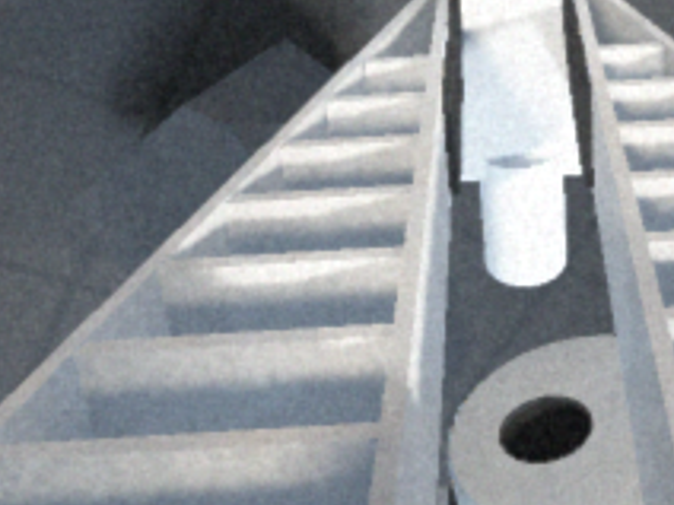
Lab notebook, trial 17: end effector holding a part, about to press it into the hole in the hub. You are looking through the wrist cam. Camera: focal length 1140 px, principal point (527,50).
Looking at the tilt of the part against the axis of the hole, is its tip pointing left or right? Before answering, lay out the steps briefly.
Tip at (526,263)
30 mm back along its center line: (515,84)
If it were straight, that would be at (487,87)
The difference has a component of 28.3 px right
At about 7.08 px/mm, that's 28.3 / 7.08 = 4.0 mm
Its back end leans asin(4.0 / 30) = 8° that way, so its tip points left
Answer: left
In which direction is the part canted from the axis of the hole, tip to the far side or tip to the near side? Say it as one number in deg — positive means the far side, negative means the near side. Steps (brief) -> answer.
Tip at (526,263)
30 mm back along its center line: (515,84)
If it were straight, that would be at (487,87)
The difference has a component of 1.6 px to the near side
At about 2.91 px/mm, that's 1.6 / 2.91 = 0.5 mm
Its back end leans asin(0.5 / 30) = 1° that way, so its tip points to the far side
Answer: 1
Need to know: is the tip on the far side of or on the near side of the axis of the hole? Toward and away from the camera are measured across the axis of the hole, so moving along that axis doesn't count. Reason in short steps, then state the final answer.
Tip at (526,263), hole at (545,428)
Gap along the axis ≈ 29.5 mm
Pushed straight in, it lands at (559,415)
Its miss has a component of 9.9 px to the far side
Scale that way ≈ 4.26 px/mm
Offset = 9.9 / 4.26 = 2.3 mm
Answer: far side
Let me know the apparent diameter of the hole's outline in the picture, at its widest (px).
87 px
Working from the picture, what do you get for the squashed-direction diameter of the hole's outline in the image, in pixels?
60 px
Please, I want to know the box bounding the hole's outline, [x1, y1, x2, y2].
[503, 398, 588, 460]
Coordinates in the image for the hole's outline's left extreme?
(503,438)
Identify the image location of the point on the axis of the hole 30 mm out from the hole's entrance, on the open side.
(510,272)
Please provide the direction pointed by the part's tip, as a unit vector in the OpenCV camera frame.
[0.05, 0.92, 0.40]
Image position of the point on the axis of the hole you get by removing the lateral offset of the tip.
(511,275)
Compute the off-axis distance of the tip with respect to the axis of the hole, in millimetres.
3.5 mm
